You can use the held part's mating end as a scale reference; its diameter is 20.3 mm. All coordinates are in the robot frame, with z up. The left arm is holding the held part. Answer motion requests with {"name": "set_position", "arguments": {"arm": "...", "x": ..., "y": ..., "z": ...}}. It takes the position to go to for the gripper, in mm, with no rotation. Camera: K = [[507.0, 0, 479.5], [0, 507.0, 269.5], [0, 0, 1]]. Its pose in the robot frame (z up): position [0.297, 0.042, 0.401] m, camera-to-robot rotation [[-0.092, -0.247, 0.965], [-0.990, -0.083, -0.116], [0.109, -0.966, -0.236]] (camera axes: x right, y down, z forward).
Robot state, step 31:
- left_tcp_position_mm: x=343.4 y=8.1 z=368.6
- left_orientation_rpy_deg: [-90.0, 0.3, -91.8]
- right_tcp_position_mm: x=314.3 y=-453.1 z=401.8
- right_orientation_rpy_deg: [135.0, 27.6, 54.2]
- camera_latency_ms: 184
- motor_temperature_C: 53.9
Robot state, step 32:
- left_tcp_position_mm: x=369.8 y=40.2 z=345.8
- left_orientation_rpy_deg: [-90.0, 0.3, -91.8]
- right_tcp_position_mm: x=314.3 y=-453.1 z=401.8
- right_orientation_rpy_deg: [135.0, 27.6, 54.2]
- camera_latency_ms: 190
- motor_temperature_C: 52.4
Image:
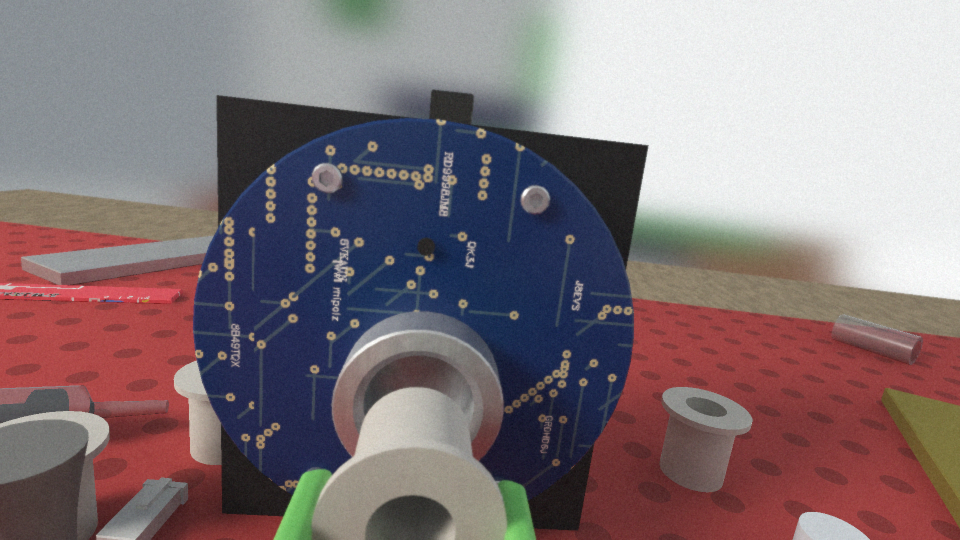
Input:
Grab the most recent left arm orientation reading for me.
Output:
[-90.0, 0.3, -91.8]
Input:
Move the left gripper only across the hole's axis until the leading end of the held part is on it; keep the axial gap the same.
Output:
{"name": "set_position", "arguments": {"arm": "left", "x": 369.8, "y": 40.1, "z": 348.0}}
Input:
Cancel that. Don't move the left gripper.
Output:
{"name": "set_position", "arguments": {"arm": "left", "x": 369.8, "y": 40.2, "z": 345.8}}
